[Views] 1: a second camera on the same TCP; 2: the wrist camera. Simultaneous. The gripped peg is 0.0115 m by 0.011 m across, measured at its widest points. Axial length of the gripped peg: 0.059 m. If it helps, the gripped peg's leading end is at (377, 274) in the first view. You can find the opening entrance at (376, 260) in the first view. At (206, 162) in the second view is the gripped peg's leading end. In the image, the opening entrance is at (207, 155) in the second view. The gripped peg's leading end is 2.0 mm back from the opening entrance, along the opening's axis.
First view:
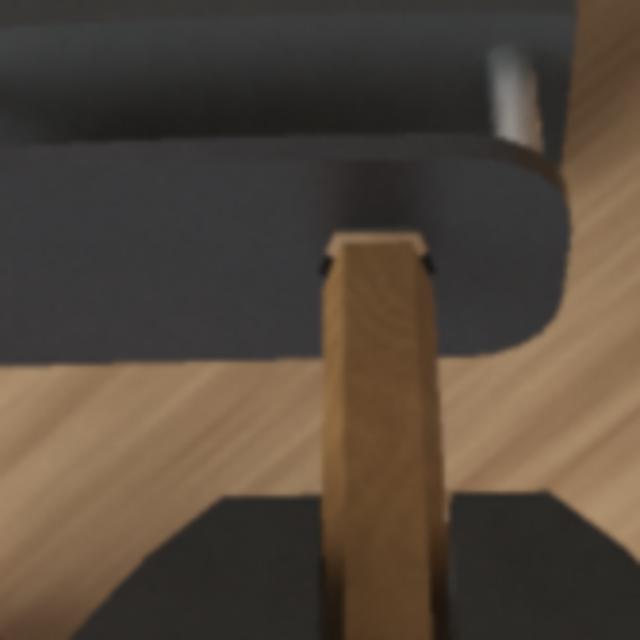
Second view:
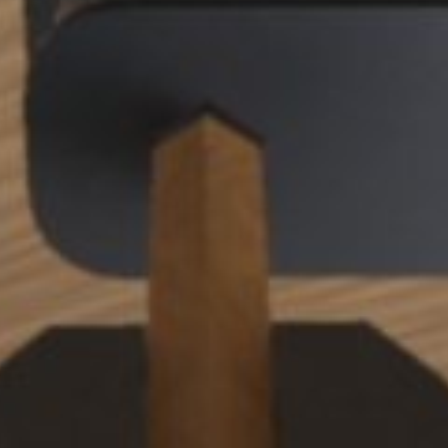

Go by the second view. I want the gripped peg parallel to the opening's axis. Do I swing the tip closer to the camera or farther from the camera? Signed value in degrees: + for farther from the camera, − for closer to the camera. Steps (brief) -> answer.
If it were straight, the gripped peg would be seen about 22° from end-on
It's seen about 30° from end-on
Its tail end leans 30 - 22 = 8° farther from the camera, so its tip points closer to the camera
=> 8

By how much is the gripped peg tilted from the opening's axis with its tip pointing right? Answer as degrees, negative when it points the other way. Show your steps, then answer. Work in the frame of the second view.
Tip at (206, 162)
30 mm back along its center line: (208, 320)
If it were straight, that would be at (209, 281)
The difference has a component of 2.2 px left
At about 10.58 px/mm, that's 2.2 / 10.58 = 0.2 mm
Its tail end leans asin(0.2 / 30) = 0° that way
=> 0

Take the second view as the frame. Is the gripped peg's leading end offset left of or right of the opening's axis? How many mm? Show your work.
Tip at (206, 162), opening at (207, 155)
Gap along the axis ≈ 2.0 mm
Pushed straight in, it lands at (206, 155)
Its miss has a component of 0.7 px left
Scale that way ≈ 9.04 px/mm
Offset = 0.7 / 9.04 = 0.1 mm
=> 0.1 mm left

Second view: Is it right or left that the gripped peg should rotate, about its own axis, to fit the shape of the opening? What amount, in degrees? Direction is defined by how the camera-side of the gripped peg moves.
1° right

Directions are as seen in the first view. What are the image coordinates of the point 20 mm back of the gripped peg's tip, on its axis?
(381, 410)

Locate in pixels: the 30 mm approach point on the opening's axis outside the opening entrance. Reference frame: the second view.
(210, 272)

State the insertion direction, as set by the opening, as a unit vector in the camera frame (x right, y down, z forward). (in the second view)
[0.04, -0.54, 0.84]

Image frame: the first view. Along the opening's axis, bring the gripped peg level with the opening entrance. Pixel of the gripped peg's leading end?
(377, 260)
